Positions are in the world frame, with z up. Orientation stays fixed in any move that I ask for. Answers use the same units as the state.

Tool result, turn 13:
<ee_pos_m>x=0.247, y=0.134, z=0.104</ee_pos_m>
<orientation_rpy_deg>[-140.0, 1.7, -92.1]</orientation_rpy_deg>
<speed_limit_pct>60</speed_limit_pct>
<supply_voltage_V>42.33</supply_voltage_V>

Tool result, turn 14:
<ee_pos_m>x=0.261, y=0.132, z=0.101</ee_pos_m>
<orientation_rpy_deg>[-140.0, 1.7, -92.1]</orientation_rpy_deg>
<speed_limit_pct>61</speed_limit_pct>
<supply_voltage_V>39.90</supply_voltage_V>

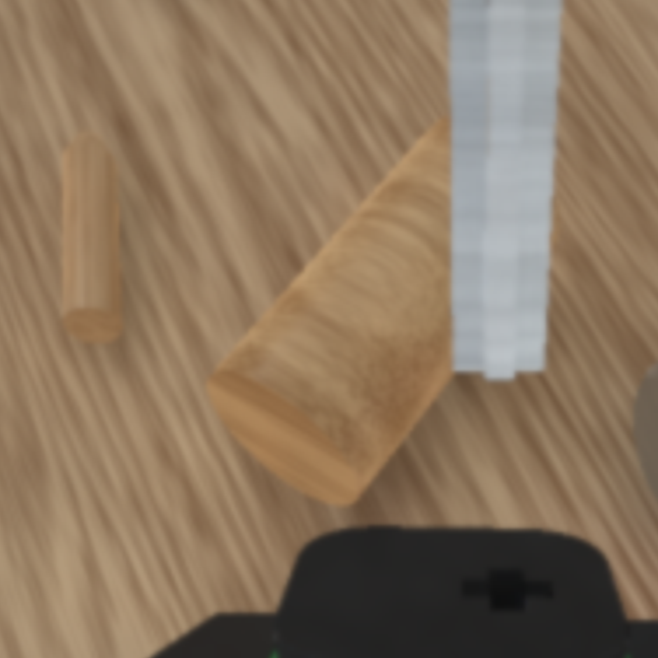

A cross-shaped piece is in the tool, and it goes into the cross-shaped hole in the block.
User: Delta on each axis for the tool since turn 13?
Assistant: x=0.014, y=-0.002, z=-0.003

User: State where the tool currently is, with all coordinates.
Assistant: x=0.261, y=0.132, z=0.101
